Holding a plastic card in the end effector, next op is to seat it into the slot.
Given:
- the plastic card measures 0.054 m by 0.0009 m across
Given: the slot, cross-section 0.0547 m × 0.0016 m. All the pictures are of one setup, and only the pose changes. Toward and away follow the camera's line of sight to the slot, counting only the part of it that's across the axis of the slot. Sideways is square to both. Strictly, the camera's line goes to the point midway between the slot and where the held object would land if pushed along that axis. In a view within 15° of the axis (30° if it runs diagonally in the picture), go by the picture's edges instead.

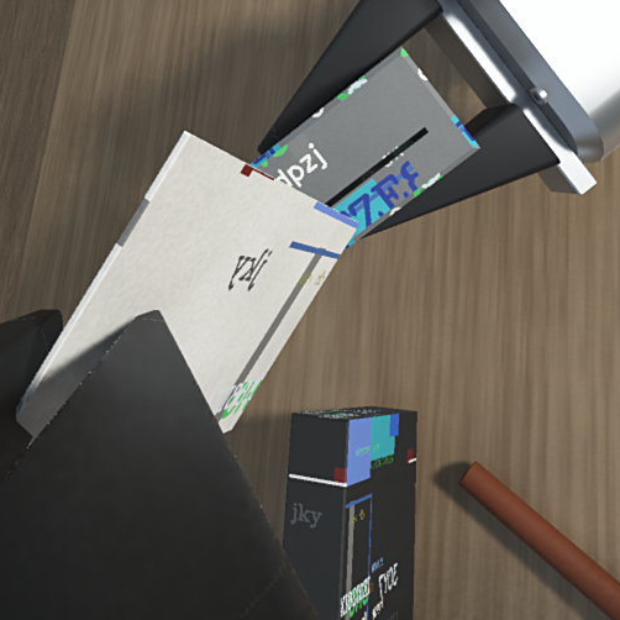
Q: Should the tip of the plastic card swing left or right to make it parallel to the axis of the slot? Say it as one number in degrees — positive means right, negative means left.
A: -16
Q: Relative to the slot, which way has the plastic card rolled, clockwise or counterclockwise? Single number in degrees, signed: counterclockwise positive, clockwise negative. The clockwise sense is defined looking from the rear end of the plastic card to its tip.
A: 21
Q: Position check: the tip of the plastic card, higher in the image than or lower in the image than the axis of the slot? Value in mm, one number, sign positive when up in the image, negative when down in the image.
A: -26
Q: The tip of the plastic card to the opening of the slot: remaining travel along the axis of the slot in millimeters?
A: Hard to tell when looking along the axis: roughly 4 to 21 mm. A side view would help.

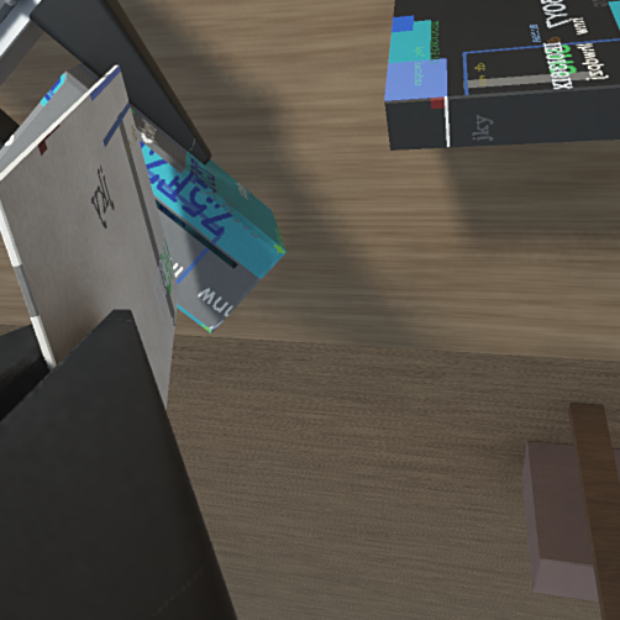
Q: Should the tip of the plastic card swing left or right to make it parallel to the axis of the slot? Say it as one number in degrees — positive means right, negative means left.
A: -1
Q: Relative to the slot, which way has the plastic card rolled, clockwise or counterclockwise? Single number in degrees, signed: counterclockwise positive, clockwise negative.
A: -37
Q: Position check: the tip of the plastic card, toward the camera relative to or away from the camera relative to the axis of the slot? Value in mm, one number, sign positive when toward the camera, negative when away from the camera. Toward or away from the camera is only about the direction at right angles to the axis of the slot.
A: 7
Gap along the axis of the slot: 10 mm

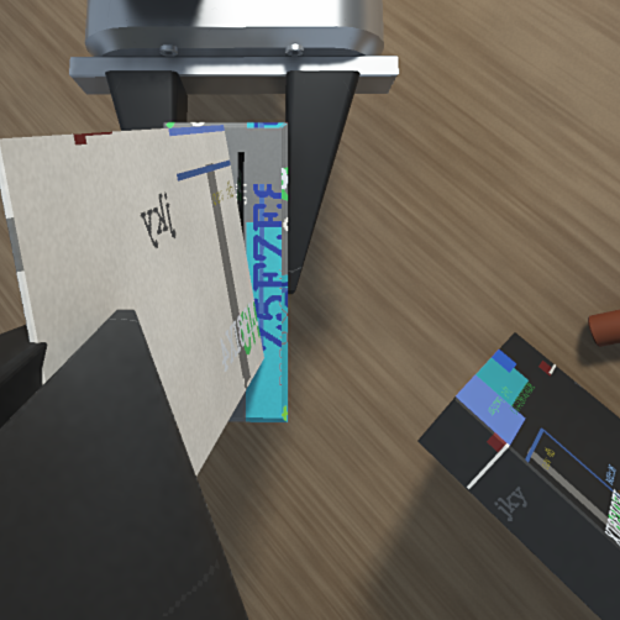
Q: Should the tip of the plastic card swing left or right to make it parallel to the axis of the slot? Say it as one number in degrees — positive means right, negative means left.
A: -11
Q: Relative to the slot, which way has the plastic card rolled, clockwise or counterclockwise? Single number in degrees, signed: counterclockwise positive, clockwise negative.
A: 9
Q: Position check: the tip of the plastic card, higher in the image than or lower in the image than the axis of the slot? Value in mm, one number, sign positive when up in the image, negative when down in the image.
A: 6
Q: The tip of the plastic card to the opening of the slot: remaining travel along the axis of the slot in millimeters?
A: Hard to tell when looking along the axis: roughly 0 to 15 mm. A side view would help.

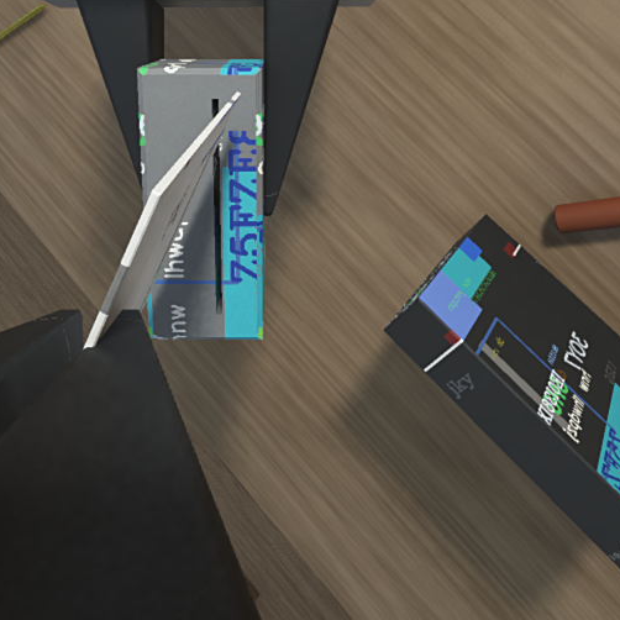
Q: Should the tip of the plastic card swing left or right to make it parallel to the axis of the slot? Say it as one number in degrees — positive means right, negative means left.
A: -2
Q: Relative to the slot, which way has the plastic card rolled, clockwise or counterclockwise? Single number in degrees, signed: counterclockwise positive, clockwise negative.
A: -25
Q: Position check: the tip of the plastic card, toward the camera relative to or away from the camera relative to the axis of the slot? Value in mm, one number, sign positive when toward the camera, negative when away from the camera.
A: 3
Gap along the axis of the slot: 11 mm

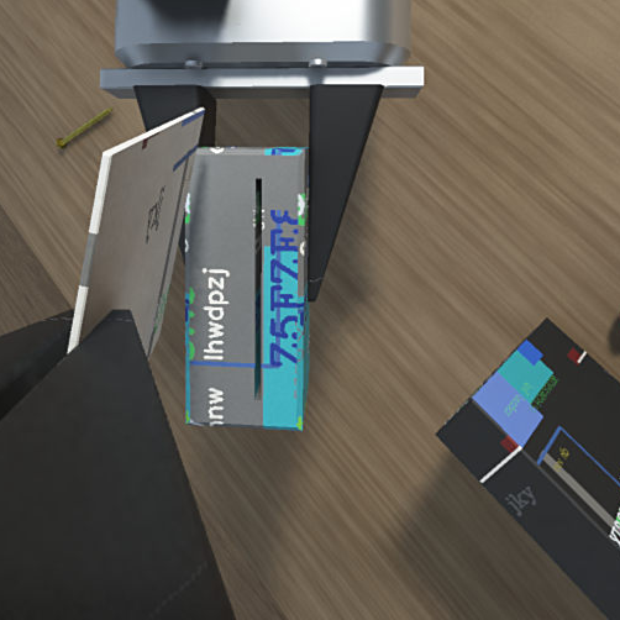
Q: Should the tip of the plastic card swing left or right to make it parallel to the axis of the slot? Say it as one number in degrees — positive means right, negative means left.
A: 5
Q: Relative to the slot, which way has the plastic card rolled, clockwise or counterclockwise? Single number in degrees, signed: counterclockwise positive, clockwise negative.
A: -12
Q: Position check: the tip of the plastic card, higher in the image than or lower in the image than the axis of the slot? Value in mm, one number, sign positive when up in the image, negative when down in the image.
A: 17
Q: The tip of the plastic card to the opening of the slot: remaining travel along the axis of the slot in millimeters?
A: Hard to tell when looking along the axis: roughly 6 to 23 mm. A side view would help.

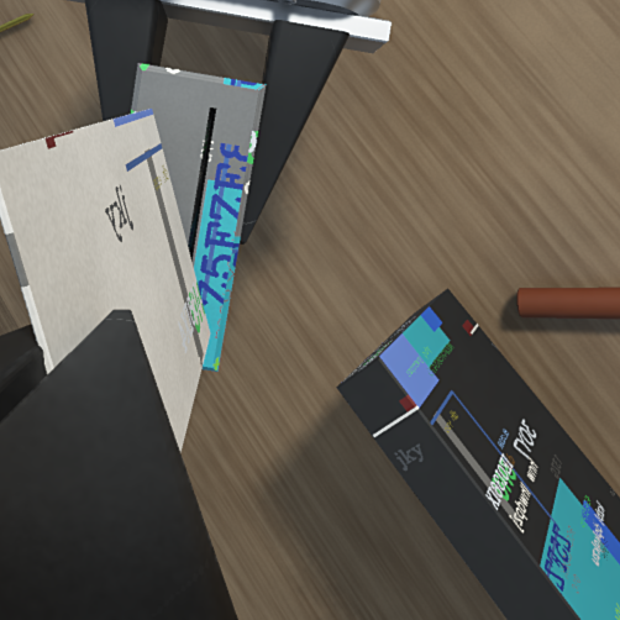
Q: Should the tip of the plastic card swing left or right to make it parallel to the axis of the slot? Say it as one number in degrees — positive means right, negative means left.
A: -3
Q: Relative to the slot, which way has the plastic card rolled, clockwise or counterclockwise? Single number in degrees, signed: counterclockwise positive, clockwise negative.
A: 23
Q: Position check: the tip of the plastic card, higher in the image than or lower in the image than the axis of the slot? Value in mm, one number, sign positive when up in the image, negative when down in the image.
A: 1
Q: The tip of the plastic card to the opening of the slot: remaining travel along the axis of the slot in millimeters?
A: Hard to tell when looking along the axis: roughly 0 to 13 mm. A side view would help.

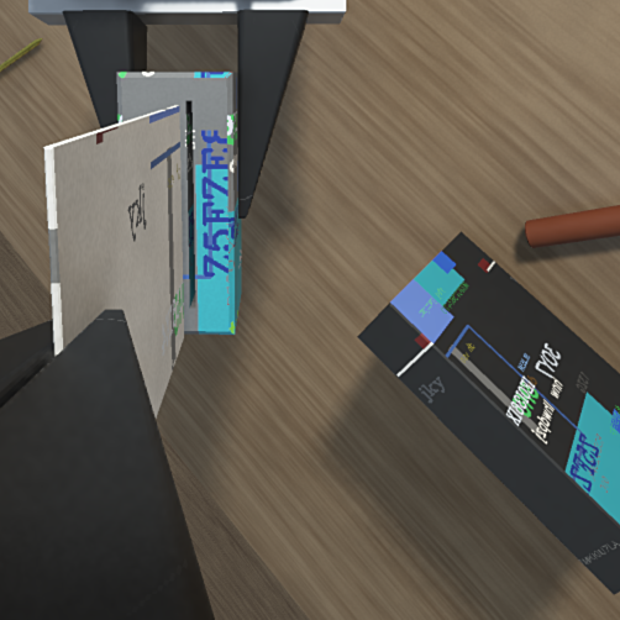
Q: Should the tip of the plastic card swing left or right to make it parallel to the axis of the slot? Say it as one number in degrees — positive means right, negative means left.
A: 0
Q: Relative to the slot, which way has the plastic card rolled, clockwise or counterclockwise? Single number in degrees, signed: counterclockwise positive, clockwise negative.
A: 0
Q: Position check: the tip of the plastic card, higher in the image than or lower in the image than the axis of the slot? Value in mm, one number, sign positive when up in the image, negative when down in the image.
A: 0
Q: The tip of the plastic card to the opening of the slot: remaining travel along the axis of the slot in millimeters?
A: Hard to tell when looking along the axis: roughly 14 to 32 mm. A side view would help.

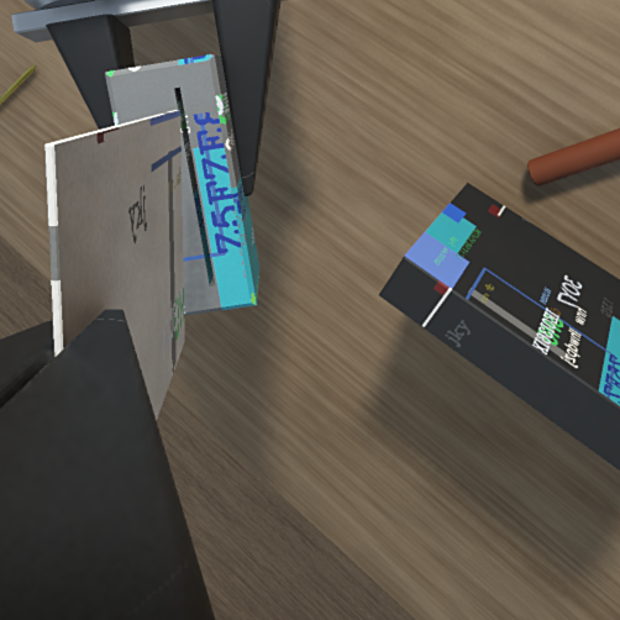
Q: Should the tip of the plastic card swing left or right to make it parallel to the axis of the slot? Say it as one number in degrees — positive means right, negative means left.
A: 0
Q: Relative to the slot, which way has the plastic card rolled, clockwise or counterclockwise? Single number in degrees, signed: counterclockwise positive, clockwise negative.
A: -9
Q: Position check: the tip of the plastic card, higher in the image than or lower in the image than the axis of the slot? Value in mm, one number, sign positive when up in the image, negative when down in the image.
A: -4
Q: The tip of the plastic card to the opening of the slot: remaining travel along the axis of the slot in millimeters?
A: Hard to tell when looking along the axis: roughly 21 to 40 mm. A side view would help.
